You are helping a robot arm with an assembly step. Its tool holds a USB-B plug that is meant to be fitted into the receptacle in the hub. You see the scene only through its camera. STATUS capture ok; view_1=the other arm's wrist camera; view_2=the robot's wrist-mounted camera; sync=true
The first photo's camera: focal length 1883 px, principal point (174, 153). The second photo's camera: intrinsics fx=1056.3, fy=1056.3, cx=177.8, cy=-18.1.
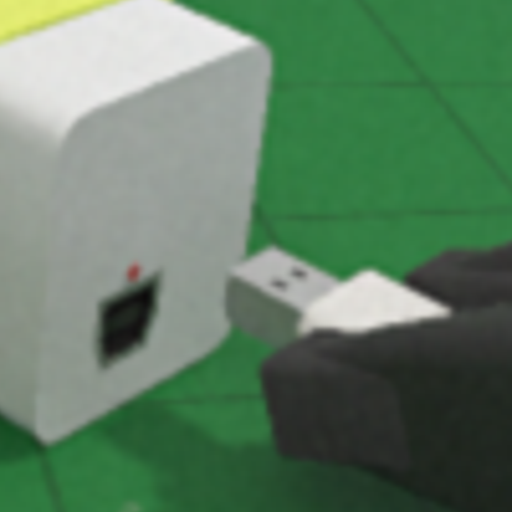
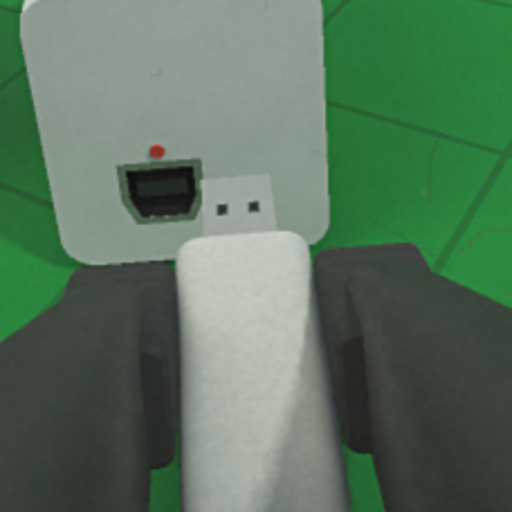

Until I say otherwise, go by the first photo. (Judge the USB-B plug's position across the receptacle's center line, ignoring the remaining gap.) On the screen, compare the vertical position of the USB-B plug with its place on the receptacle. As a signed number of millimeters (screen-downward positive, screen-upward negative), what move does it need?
+10 mm
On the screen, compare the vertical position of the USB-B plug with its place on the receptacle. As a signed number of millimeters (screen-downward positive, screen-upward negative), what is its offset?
-10 mm
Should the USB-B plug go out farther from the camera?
No
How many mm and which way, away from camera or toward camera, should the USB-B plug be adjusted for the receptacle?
4 mm toward the camera.
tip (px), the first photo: (245, 285)
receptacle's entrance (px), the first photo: (126, 322)
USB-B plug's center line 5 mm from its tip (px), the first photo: (279, 304)
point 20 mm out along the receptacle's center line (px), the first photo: (263, 401)
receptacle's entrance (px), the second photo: (162, 192)
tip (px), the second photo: (237, 199)
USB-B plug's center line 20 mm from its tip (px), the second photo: (249, 330)
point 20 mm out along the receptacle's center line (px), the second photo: (161, 310)
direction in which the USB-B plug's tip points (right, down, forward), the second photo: [-0.01, -0.49, 0.87]
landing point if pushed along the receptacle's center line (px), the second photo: (233, 152)
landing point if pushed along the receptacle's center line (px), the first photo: (186, 253)
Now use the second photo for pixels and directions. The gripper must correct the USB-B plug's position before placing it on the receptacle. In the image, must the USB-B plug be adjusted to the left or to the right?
To the left
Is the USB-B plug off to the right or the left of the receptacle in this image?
The right
